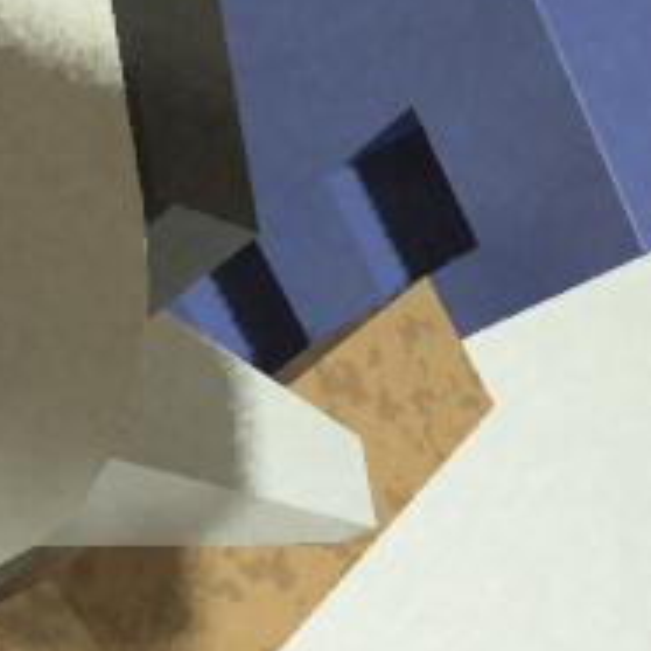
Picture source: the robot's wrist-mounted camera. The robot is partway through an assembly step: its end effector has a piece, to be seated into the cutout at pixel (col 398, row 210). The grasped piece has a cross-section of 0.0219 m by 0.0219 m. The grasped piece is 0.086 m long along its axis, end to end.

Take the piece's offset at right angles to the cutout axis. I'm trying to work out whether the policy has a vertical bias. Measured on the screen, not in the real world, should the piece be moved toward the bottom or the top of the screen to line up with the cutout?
Top
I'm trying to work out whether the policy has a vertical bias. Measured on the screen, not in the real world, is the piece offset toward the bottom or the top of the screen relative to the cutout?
Bottom
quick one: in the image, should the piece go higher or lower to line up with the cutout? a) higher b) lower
a
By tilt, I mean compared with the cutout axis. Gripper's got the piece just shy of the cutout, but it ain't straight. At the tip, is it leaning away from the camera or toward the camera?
Away
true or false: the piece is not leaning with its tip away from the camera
false
